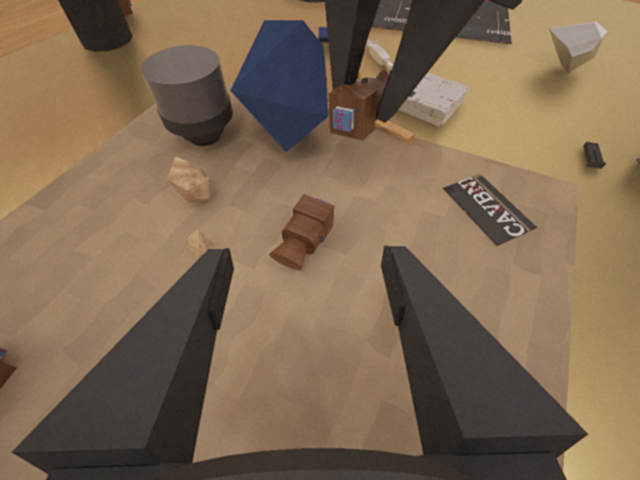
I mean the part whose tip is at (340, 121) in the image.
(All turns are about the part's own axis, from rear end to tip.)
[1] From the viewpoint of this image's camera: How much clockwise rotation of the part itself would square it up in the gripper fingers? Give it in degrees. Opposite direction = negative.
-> 15.9

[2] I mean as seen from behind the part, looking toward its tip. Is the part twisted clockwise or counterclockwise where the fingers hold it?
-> Clockwise

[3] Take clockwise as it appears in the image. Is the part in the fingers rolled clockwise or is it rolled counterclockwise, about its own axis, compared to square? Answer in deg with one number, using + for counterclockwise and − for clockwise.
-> 15.9
